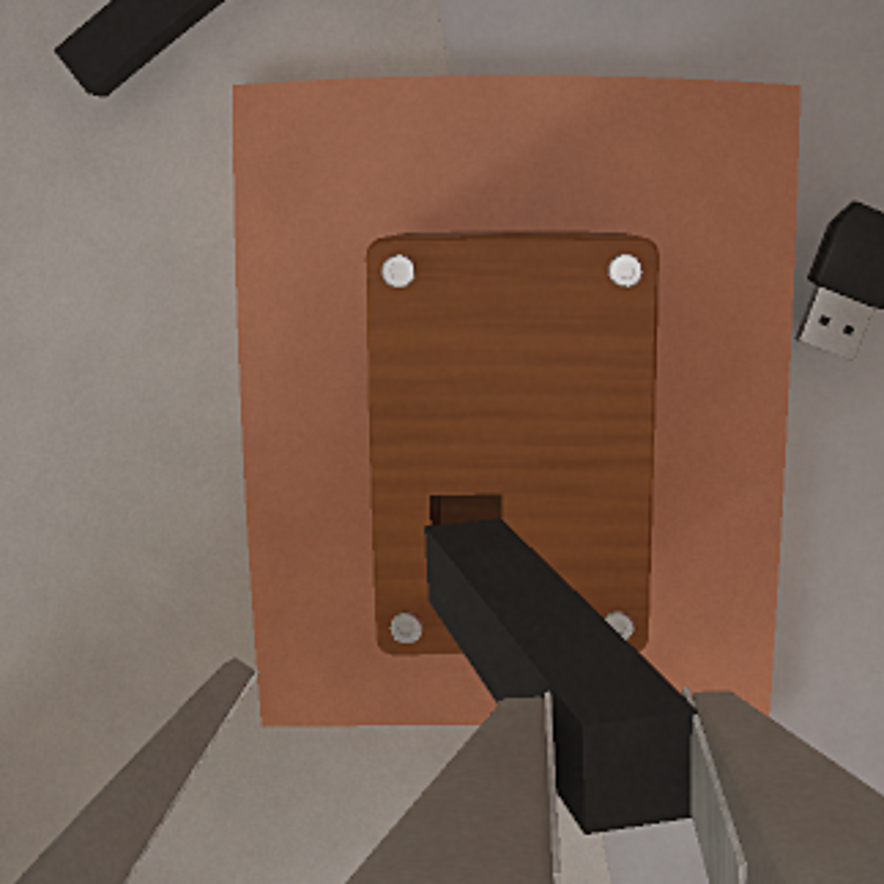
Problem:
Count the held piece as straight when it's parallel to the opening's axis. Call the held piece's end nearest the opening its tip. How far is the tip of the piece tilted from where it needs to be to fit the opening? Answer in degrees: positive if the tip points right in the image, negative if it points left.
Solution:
-14.7°
